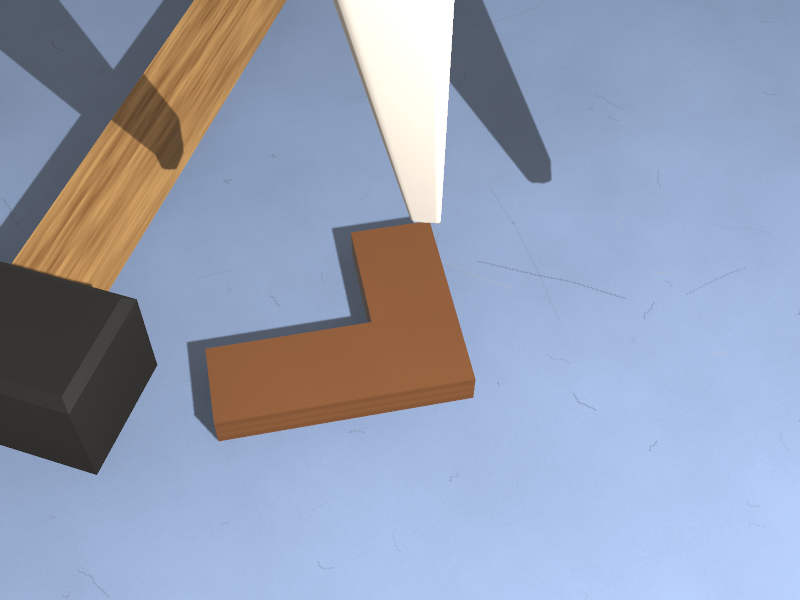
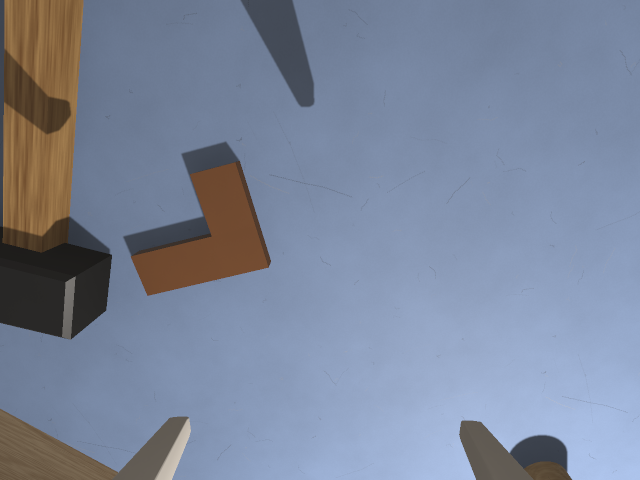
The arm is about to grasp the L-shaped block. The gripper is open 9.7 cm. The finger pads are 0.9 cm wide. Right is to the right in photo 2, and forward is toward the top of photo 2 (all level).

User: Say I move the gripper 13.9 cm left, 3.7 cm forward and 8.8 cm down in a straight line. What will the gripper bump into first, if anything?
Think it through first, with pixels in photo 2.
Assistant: Path of the gripper's tip: [324, 426] to [81, 248]
Height above the table: 11.1 cm to 2.3 cm
After 13.5 cm, a finger hits the mallet at [16, 277].
Answer: The mallet
